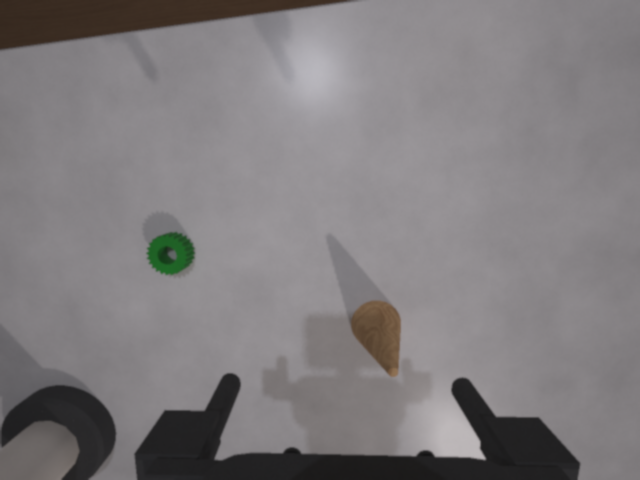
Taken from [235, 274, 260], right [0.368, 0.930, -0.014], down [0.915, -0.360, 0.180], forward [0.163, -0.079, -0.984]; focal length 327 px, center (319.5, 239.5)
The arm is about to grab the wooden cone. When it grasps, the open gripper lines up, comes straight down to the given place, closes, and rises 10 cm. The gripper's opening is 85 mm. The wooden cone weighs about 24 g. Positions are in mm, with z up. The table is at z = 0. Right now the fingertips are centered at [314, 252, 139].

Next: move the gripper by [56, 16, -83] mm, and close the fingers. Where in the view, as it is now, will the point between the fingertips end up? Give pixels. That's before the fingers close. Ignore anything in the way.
[389, 371]

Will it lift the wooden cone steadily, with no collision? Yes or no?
No

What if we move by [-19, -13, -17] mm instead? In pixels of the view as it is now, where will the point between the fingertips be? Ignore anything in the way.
[300, 334]

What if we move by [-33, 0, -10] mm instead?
[316, 303]
